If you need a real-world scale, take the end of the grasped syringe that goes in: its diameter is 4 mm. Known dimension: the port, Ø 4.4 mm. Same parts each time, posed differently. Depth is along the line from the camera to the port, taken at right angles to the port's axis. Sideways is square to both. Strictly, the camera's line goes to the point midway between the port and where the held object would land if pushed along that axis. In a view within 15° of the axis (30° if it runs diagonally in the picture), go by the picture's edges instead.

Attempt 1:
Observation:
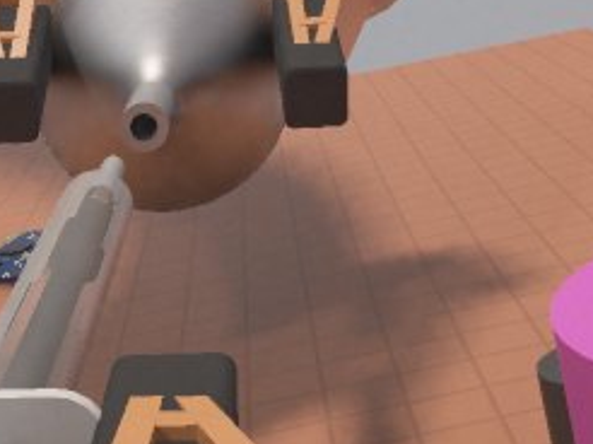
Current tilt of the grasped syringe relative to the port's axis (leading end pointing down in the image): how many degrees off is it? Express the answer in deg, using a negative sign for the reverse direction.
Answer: 0
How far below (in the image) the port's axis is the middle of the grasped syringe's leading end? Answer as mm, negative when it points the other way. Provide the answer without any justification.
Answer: 1

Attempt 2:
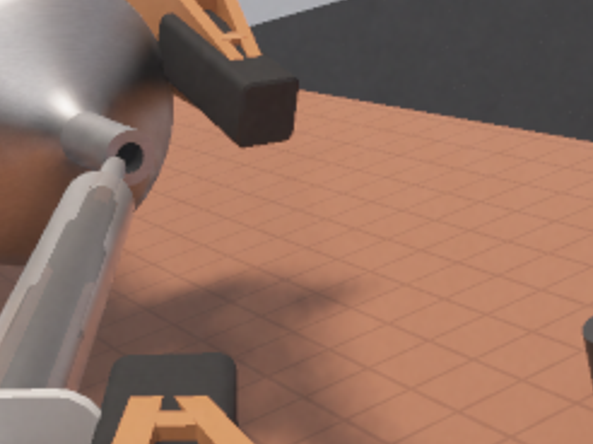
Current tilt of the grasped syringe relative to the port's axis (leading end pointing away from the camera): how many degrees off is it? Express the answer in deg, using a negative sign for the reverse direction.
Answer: 23
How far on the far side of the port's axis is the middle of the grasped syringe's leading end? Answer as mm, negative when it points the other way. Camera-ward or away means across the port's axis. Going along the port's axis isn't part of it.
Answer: -2

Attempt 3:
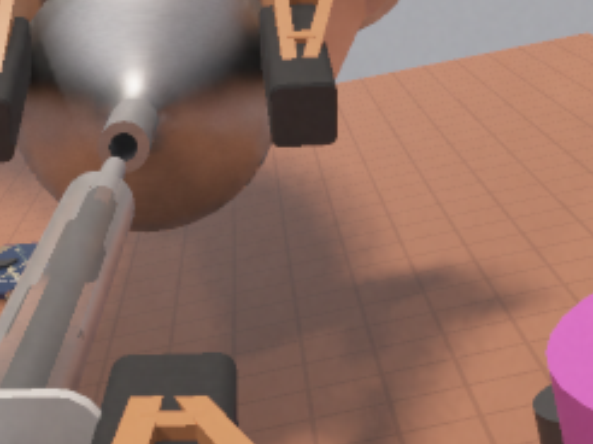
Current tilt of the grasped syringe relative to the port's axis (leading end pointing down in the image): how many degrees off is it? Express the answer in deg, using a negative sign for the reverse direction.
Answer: 0
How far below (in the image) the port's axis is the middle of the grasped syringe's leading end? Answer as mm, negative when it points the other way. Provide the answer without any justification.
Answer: 0

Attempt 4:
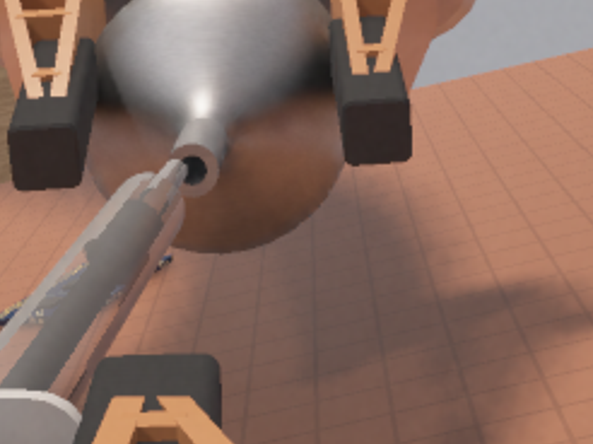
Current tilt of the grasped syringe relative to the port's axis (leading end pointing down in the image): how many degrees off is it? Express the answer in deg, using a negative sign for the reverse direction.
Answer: 0
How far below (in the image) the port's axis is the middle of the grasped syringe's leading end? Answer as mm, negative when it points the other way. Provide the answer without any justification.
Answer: -2

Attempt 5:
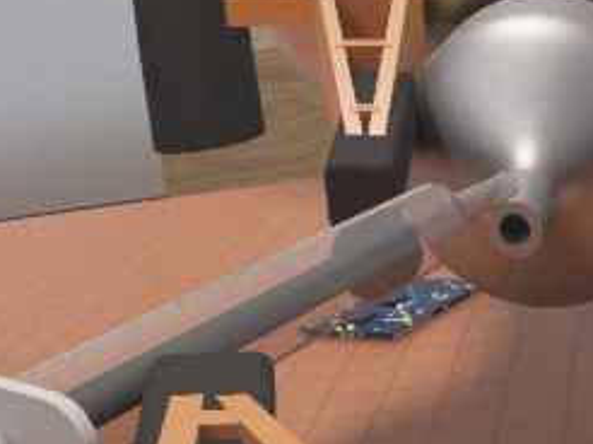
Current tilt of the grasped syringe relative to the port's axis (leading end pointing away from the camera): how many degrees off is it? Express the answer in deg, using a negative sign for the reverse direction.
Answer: -7
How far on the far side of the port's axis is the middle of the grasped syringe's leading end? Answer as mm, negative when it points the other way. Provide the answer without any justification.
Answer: -8

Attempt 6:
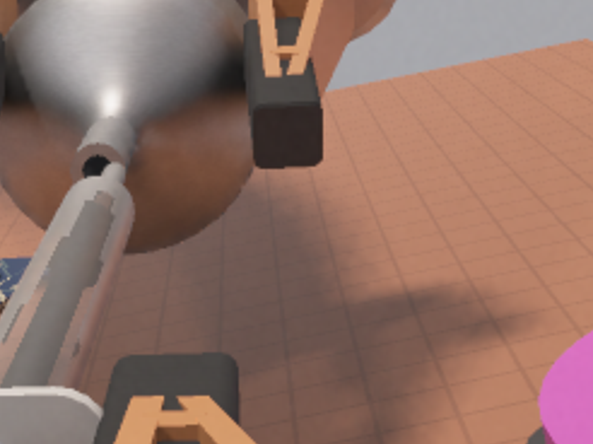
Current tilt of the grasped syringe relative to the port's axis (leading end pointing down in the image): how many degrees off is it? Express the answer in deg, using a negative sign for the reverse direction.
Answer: 1
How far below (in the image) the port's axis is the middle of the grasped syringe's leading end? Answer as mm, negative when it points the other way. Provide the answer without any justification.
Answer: 0
